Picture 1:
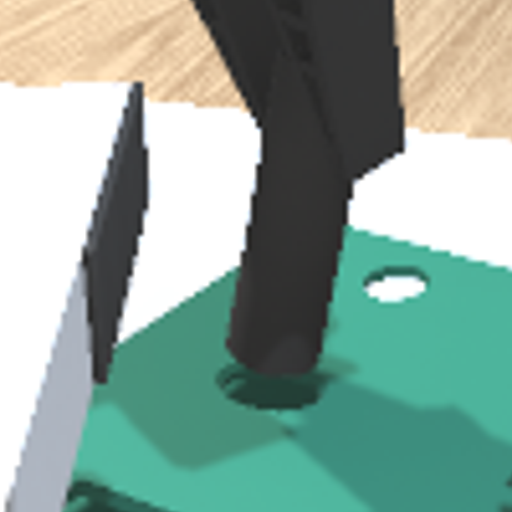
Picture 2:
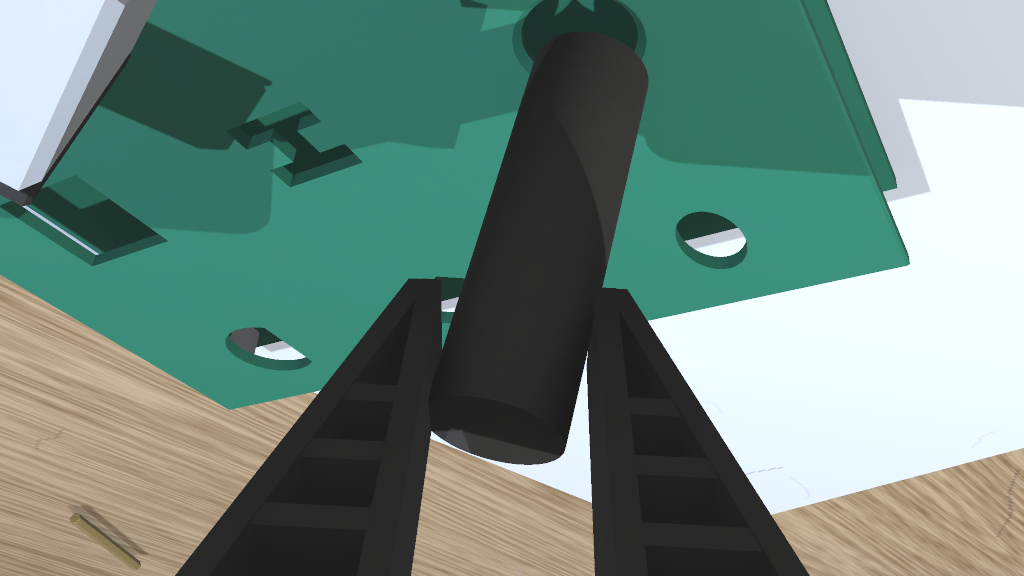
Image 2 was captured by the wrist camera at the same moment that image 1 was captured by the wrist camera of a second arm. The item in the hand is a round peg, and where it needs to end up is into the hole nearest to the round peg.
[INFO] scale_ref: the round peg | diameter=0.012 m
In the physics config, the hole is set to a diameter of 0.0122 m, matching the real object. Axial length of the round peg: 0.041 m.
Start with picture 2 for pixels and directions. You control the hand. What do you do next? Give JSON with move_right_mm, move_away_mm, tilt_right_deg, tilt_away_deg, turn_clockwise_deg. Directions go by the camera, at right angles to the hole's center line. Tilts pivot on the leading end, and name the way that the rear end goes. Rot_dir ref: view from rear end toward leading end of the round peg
{"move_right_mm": -1.4, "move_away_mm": -0.8, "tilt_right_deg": 9, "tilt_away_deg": 0, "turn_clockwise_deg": 0}
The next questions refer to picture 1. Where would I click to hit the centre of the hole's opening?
x=271, y=383
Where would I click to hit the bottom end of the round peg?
x=272, y=348
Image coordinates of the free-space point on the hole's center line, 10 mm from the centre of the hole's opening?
x=277, y=309
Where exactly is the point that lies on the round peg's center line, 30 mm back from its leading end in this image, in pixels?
x=313, y=135
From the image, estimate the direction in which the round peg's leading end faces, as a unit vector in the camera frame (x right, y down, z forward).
[-0.16, 0.93, 0.34]
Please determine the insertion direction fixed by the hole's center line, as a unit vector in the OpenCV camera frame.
[-0.07, 0.98, 0.21]
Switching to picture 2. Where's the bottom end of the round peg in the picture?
x=590, y=76
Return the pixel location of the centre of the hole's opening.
x=578, y=43
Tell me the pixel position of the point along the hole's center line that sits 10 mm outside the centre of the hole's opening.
x=574, y=114
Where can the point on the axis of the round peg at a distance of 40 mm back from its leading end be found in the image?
x=495, y=424
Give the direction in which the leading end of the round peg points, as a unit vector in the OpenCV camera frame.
[0.24, -0.82, 0.52]
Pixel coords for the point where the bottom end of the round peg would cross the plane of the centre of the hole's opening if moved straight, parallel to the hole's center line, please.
x=591, y=49
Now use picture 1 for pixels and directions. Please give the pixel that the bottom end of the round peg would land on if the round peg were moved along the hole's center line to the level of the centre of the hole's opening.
x=270, y=377
